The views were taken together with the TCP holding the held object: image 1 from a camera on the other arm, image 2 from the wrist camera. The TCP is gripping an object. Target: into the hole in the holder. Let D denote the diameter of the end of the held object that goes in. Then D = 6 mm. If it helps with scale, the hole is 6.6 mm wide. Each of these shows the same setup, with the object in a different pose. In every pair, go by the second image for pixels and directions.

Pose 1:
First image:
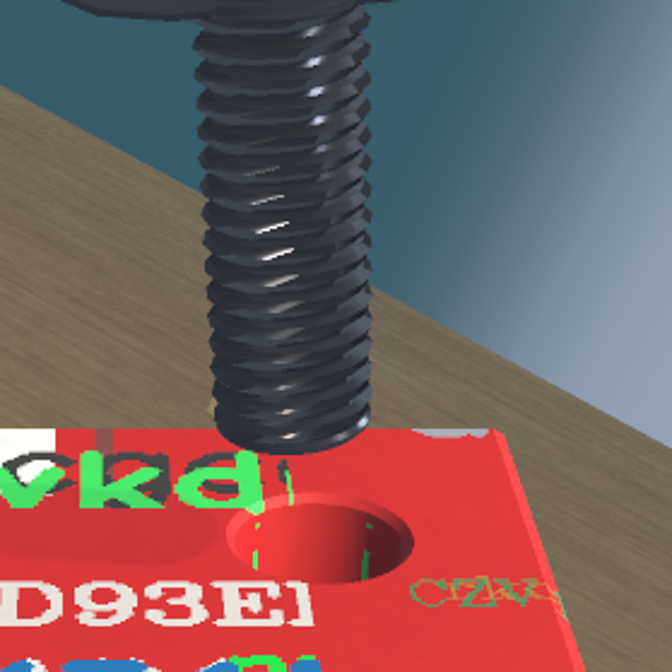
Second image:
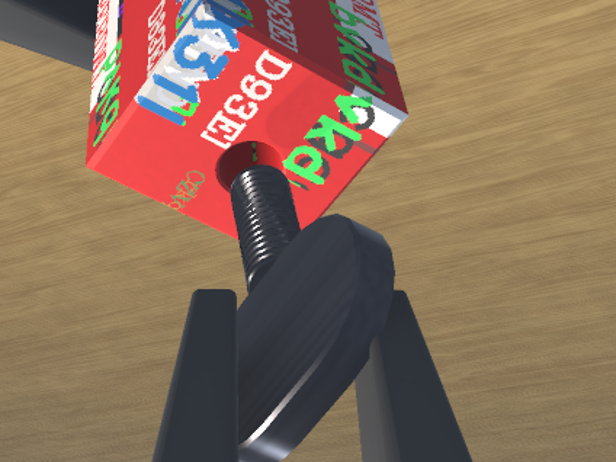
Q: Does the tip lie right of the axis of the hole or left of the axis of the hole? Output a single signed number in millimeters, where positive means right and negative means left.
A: 0.7
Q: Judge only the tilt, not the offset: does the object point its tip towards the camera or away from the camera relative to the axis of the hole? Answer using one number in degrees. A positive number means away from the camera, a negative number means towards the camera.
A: 4
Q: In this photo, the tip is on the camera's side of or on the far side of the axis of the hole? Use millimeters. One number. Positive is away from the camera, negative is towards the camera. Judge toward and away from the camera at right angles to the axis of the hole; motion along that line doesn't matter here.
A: -1.2
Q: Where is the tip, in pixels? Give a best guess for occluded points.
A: x=259, y=188

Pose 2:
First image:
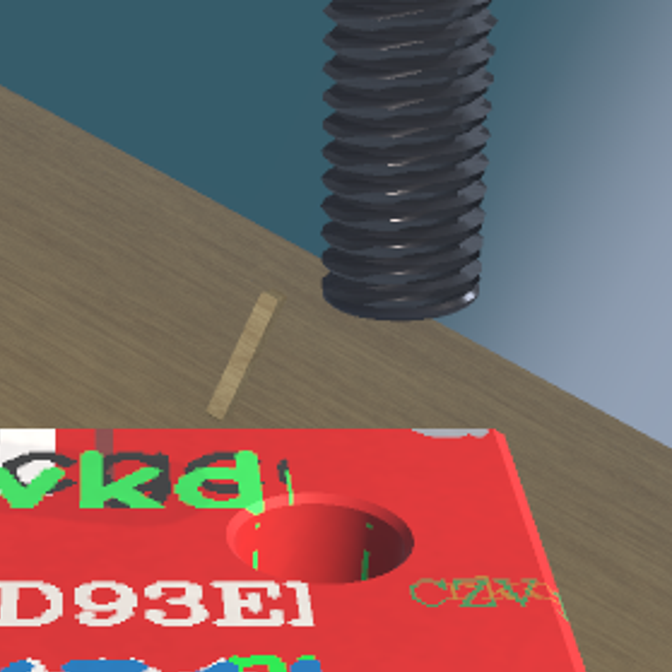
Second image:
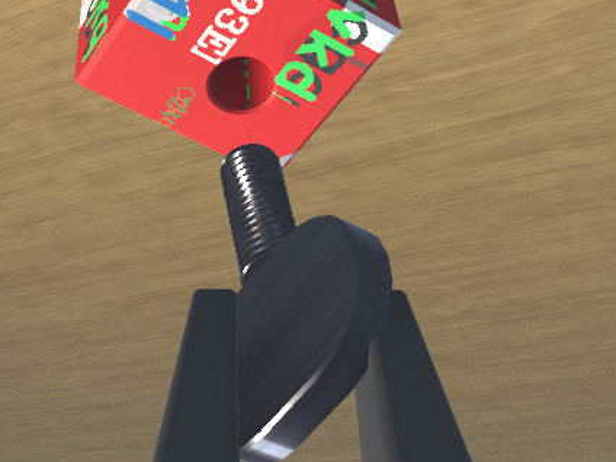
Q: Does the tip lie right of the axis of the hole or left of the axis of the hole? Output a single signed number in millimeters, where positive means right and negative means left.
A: 0.1
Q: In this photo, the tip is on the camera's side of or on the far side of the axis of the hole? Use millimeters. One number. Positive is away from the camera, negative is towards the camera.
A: 3.3
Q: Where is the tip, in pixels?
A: x=249, y=166

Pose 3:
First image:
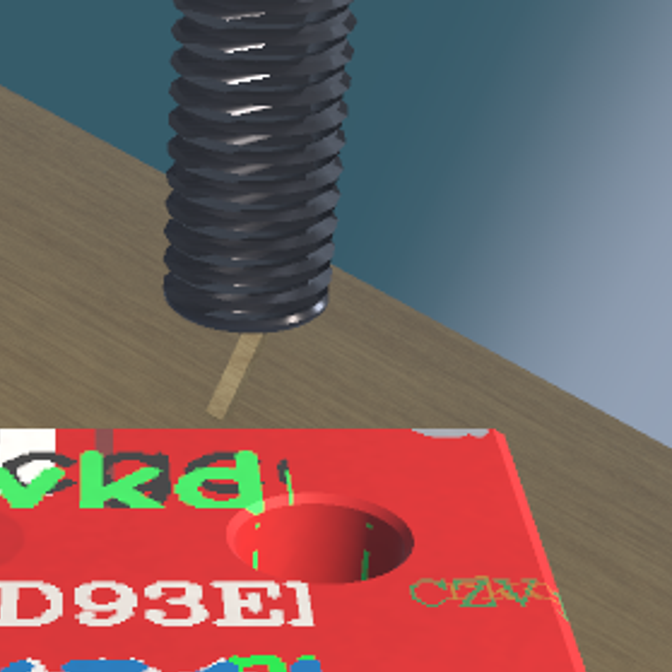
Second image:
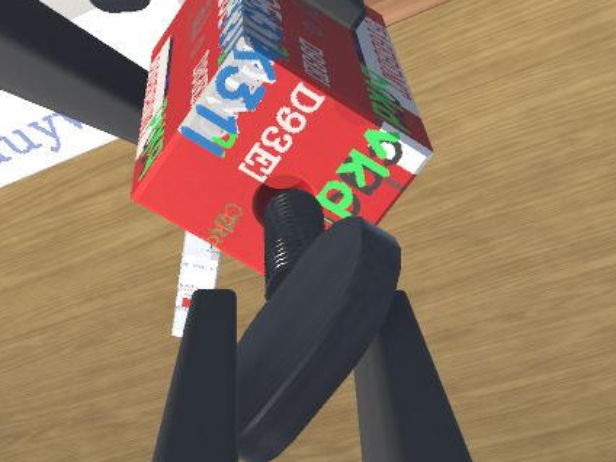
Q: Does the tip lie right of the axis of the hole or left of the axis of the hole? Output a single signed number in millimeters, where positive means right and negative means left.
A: 0.7
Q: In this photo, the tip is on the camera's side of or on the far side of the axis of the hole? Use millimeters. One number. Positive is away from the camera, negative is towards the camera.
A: -3.9
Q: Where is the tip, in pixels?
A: x=293, y=214

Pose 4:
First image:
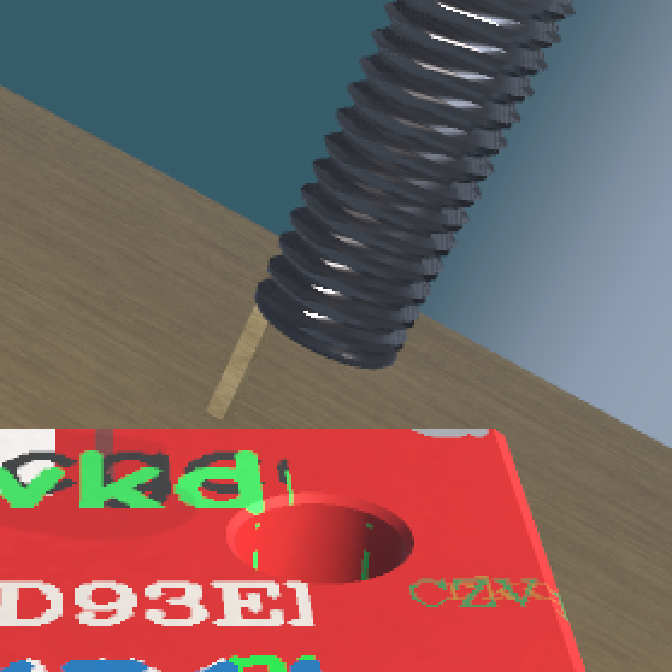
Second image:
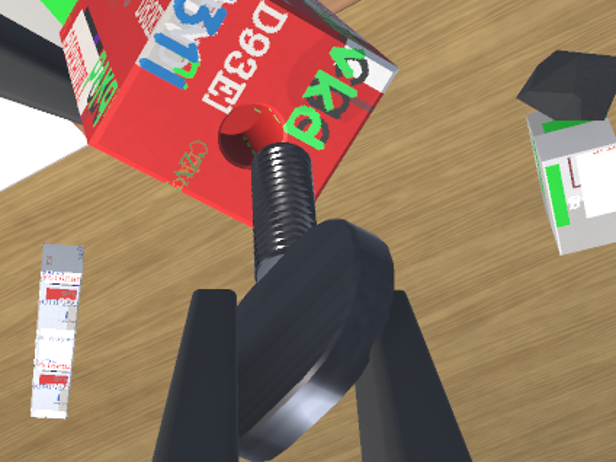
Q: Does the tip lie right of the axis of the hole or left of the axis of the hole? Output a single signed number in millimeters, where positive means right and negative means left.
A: 1.2
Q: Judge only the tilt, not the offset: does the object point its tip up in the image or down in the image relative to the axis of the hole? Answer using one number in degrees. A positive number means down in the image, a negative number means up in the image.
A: -19
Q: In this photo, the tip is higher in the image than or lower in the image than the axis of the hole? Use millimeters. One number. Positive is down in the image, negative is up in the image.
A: 0.4
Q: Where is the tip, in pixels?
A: x=281, y=164
